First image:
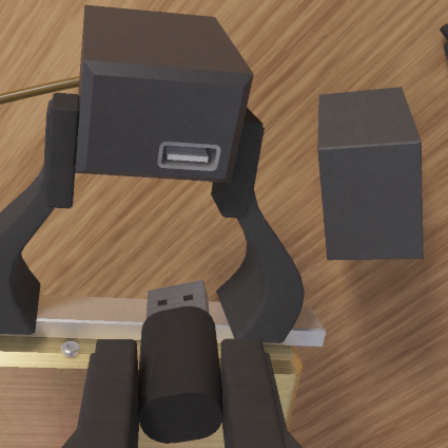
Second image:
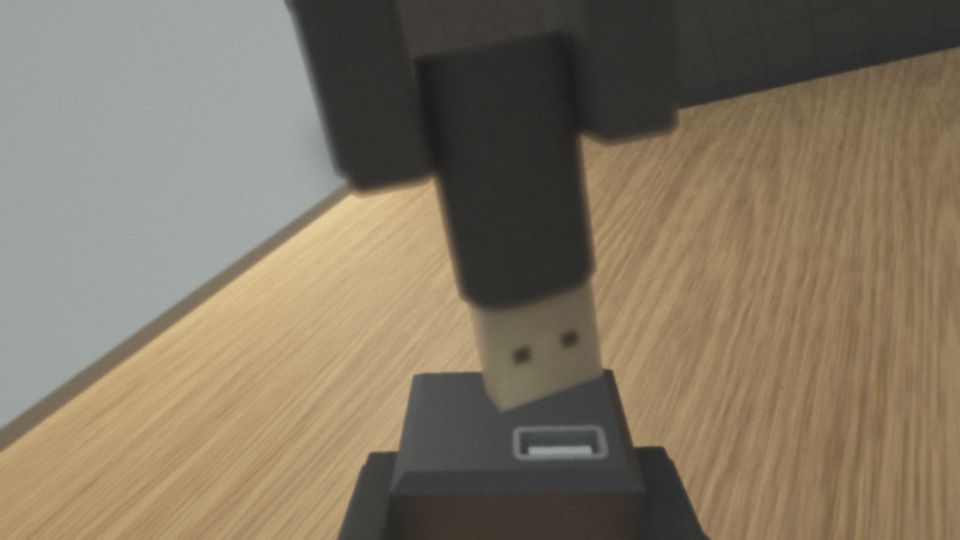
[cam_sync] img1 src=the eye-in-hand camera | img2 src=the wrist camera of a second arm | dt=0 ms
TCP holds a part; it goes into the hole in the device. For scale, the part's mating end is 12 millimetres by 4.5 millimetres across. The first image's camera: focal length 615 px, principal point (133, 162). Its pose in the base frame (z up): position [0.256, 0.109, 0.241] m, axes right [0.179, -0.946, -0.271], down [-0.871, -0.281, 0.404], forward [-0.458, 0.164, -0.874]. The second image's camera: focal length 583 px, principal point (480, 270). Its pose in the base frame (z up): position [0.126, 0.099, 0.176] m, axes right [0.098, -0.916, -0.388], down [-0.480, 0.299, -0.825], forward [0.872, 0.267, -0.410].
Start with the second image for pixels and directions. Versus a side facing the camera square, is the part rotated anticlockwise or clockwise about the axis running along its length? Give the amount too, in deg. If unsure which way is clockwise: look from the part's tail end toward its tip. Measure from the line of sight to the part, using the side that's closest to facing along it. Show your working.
Across its tip, its midline runs from (493, 402) to (594, 366)
Square to the camera, that would run from (489, 392) to (600, 376)
So it's rolled about 19° anticlockwise
So: Anticlockwise, 19 degrees
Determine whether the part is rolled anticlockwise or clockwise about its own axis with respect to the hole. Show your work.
Across its tip, its midline runs from (493, 402) to (594, 366)
Matched to the hole, that would run from (489, 391) to (600, 376)
So it's rolled about 21° anticlockwise
So: Anticlockwise
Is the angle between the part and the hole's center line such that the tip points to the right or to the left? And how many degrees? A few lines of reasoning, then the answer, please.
Tip at (544, 384)
30 mm back along its center line: (497, 100)
If it were straight, that would be at (544, 101)
The difference has a component of 49.3 px to the left
At about 11.64 px/mm, that's 49.3 / 11.64 = 4.2 mm
Its tail end leans asin(4.2 / 30) = 8° that way, so its tip points to the right
So: Right, 8 degrees
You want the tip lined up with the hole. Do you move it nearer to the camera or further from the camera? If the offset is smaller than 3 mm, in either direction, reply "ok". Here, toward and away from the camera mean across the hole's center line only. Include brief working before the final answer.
The second image: tip at (544, 384), hole at (559, 442)
The first image: tip at (177, 293), hole at (189, 156)
Let g be the gap along the axis, d the offset away from the second image's camera, and s the offset to the right in the second image
s ≈ -1.9 mm
In the second image it looks 5.9 mm out along the axis: 0.71 g + 0.71 d + 0.01 s = 5.9
In the first image it looks 26.6 mm out along the axis: 0.49 g - 0.76 d + 0.42 s = 26.6
Solving: g = 27.0 mm, d = -18.7 mm
So: Further
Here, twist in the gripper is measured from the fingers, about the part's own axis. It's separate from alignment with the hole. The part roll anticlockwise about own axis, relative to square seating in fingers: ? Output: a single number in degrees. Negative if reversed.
12
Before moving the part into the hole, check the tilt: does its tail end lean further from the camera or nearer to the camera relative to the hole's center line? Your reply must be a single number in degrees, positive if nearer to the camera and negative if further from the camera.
-6
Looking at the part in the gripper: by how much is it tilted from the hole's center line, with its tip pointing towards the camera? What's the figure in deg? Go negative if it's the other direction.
6
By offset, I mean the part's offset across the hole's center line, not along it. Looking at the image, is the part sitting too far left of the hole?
Yes
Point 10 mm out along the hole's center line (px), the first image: (195, 177)
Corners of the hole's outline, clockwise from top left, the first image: (163, 144), (217, 148), (213, 167), (160, 164)
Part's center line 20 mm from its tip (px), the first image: (179, 356)
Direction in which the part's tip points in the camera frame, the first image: [0.05, -0.36, 0.93]
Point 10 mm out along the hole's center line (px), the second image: (560, 392)
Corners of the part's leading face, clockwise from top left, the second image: (486, 392), (584, 357), (604, 376), (500, 413)
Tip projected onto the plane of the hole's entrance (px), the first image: (163, 221)
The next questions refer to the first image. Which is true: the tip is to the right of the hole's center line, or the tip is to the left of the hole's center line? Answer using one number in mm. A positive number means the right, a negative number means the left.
-9.6
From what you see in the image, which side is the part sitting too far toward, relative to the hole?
The left
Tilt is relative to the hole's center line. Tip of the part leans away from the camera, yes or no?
Yes
